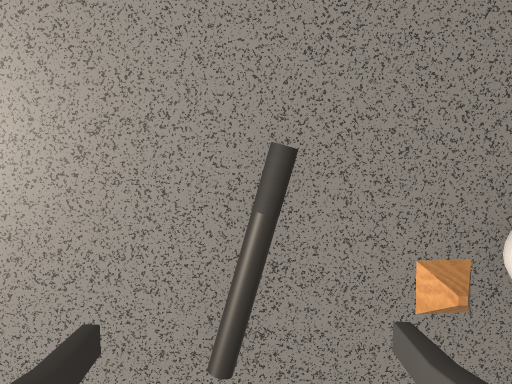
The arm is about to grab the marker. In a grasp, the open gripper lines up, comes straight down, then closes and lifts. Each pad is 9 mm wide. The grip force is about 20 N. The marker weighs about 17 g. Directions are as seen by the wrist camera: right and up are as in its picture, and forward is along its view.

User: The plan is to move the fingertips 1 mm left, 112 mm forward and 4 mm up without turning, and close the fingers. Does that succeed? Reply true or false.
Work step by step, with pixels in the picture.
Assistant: Open fingertips: [173, 260] and [324, 260]
Their height above the table: 14 mm
Way in: clear.
The fingers overlap it by 2 mm from their tips.
They meet a corner or a slope.
That's too steep for friction to hold.
Answer: false

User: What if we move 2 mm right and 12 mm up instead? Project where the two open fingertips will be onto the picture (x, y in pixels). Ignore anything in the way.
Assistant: [108, 297] and [400, 295]

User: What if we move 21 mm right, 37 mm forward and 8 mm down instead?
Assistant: [191, 325] and [413, 323]
